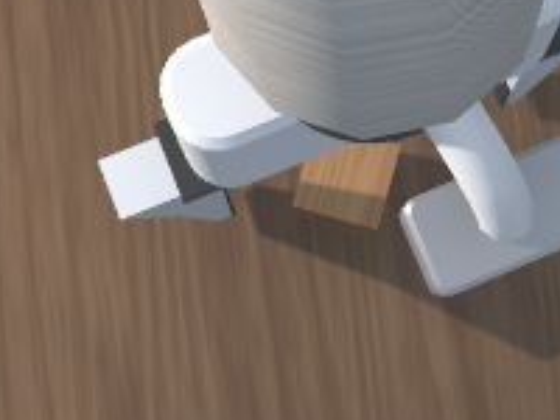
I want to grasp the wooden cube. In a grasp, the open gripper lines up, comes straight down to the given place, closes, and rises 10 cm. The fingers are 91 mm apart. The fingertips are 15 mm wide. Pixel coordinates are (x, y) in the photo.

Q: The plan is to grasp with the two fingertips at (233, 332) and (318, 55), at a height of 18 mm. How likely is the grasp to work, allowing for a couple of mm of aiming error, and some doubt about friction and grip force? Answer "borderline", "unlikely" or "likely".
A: unlikely
